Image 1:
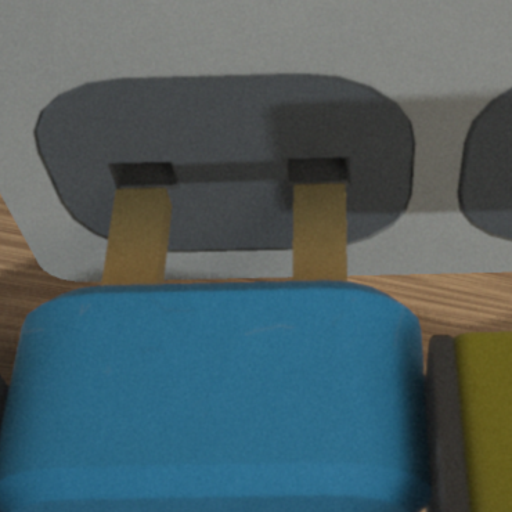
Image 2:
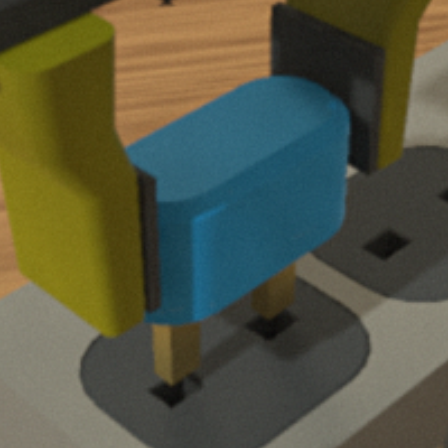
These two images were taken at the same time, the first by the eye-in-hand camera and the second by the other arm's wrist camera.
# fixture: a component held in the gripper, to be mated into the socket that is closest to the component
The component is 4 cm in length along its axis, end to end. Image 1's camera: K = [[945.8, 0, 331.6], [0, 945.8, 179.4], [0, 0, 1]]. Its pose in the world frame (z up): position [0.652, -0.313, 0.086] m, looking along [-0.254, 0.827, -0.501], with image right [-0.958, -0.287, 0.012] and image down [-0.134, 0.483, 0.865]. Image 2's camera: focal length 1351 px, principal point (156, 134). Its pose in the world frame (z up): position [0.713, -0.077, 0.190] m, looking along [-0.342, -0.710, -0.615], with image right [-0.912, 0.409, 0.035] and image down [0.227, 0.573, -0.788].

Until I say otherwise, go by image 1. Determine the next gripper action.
It's lined up and straight, so push it straight in.
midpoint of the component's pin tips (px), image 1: (232, 192)
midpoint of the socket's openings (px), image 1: (231, 174)
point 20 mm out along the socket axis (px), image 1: (221, 315)
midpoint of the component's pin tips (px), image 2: (226, 338)
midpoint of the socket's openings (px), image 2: (226, 353)
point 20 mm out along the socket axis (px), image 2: (225, 259)
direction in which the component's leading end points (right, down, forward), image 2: [0.03, 0.83, 0.56]
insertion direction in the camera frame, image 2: [0.03, 0.83, 0.56]
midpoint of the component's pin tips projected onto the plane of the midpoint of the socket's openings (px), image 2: (226, 352)
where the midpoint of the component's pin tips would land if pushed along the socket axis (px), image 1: (233, 173)
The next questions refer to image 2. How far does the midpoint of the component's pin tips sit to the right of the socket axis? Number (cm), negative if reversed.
0.01
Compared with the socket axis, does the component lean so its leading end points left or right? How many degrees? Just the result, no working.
0 degrees
